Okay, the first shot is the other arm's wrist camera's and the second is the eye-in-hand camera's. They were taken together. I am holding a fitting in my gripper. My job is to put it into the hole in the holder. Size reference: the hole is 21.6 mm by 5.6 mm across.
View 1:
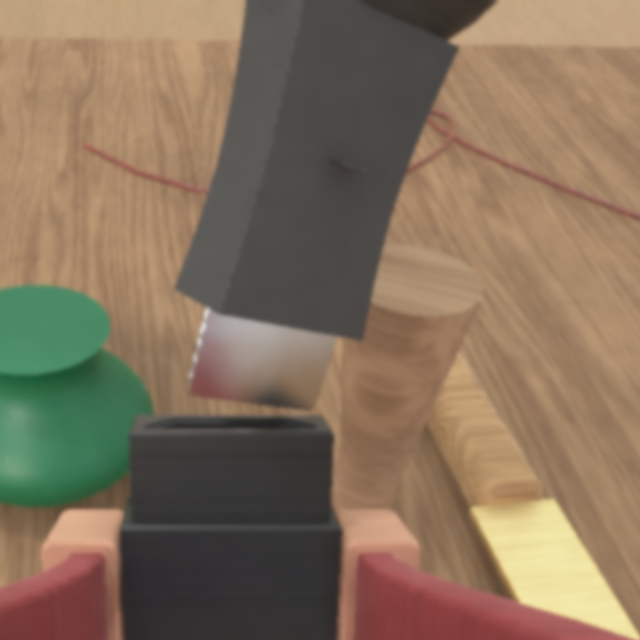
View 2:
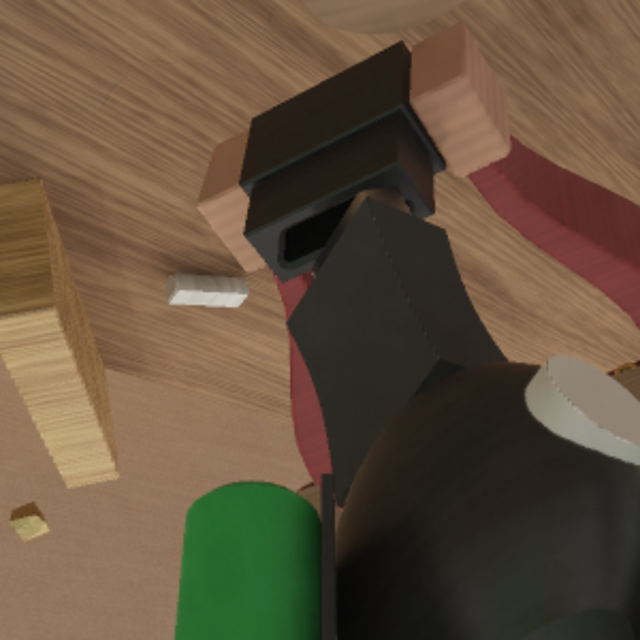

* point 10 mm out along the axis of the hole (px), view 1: (231, 348)
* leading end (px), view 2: (348, 234)
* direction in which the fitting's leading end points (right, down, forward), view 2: [-0.18, -0.50, 0.84]
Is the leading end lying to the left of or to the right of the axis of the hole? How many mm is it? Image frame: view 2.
right, 1.6 mm
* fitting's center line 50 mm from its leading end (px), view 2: (442, 470)
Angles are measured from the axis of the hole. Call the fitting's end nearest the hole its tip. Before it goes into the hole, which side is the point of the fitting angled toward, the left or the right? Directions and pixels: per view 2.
It's angled toward the left.
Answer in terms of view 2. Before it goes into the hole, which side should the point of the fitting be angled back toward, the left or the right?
It should be angled back toward the right.
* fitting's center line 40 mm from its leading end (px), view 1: (336, 78)
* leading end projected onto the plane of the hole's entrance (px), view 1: (244, 422)
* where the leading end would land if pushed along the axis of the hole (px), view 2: (348, 221)
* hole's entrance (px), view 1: (230, 422)
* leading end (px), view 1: (245, 398)
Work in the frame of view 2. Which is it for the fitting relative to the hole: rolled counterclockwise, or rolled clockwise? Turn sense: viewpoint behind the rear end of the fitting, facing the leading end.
counterclockwise
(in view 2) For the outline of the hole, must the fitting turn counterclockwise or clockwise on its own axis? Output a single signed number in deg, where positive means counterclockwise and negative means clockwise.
-27
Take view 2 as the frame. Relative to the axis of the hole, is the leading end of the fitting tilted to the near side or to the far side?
far side
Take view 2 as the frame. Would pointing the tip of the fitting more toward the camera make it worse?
No
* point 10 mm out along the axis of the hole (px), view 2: (334, 268)
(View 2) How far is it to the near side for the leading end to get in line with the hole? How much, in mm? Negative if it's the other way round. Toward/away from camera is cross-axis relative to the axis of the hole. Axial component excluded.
-1.1
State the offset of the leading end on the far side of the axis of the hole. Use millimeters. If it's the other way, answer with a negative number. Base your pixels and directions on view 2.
-1.1
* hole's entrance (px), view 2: (337, 226)
